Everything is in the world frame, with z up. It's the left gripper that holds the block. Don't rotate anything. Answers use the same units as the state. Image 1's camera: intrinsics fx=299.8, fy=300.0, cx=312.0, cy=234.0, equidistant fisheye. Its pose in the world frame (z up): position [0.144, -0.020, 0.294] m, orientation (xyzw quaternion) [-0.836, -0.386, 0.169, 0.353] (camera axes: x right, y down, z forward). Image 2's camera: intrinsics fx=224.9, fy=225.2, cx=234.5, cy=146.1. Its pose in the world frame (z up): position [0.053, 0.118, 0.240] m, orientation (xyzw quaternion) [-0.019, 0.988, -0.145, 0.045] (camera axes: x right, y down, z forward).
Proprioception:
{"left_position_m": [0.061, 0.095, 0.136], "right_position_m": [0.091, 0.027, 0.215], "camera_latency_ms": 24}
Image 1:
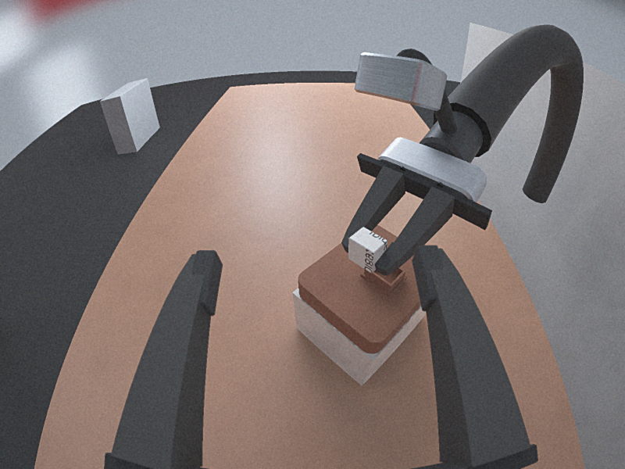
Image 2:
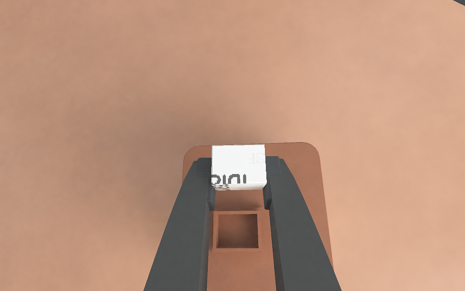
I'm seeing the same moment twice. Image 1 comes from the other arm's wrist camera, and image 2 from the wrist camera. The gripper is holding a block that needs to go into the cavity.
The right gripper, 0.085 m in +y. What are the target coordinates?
[0.091, 0.112, 0.215]
